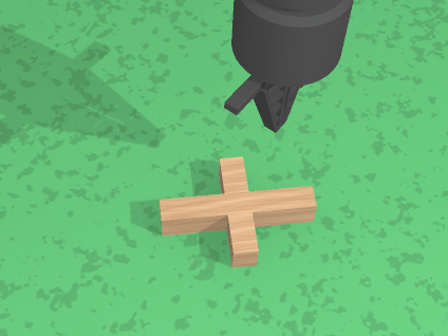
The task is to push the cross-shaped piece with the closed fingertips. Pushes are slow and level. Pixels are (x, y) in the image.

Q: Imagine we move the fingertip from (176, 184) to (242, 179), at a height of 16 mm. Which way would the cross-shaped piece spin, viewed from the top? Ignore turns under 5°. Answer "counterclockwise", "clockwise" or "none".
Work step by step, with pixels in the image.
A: In the image, it goes mostly right.
The center of mass is at (237, 210). Projected to the push's height, it's at (238, 206).
The push's line passes above the center of mass.
Pushing right, above the center of mass, turns it clockwise.
Answer: clockwise
